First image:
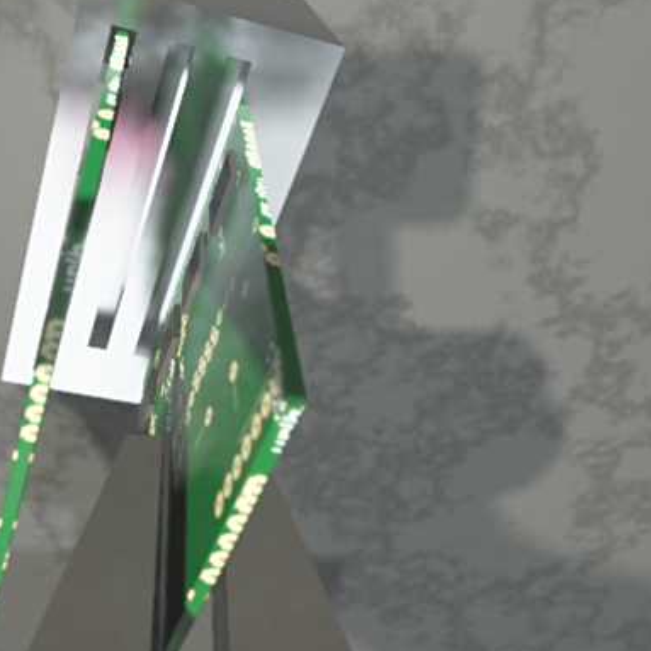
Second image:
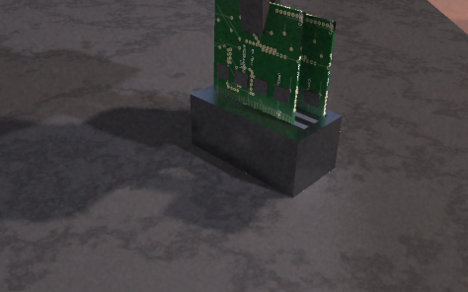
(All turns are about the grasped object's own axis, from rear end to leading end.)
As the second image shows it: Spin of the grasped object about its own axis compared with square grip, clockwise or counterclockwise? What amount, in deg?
15.9° clockwise

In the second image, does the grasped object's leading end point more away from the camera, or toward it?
Away

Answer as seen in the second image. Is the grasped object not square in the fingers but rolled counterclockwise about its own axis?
No

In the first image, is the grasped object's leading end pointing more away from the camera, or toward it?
Away
